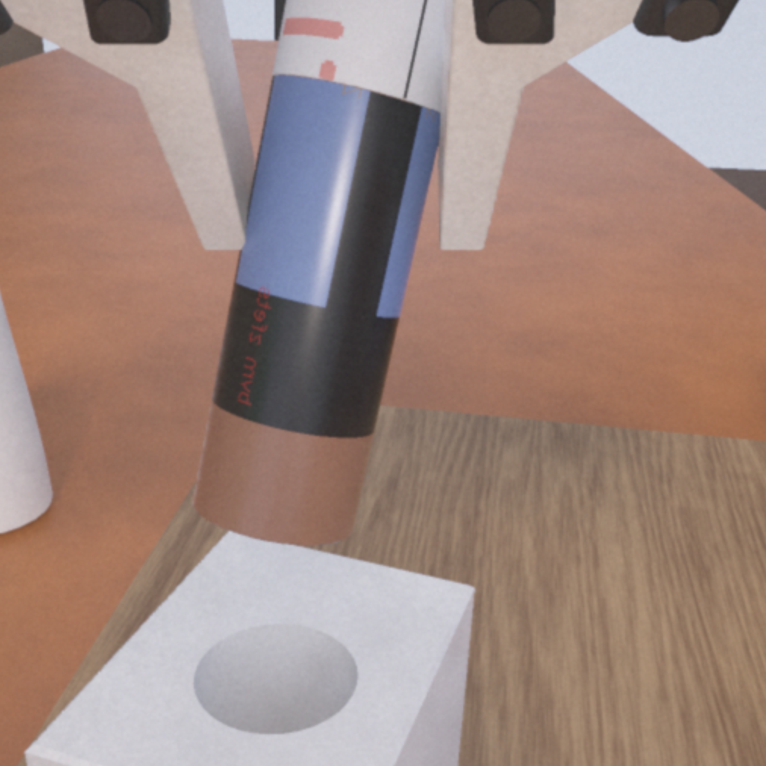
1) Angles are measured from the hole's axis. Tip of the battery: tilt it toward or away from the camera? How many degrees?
Away, 13°

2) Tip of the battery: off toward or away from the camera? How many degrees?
Toward, 13°

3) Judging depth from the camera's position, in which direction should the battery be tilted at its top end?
Toward the camera's position

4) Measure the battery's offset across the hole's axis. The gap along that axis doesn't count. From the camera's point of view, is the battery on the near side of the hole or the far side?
The far side.

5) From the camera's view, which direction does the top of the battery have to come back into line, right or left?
Left

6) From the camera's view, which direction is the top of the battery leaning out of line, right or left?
Right

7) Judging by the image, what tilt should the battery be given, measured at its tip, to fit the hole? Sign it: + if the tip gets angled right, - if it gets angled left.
12°
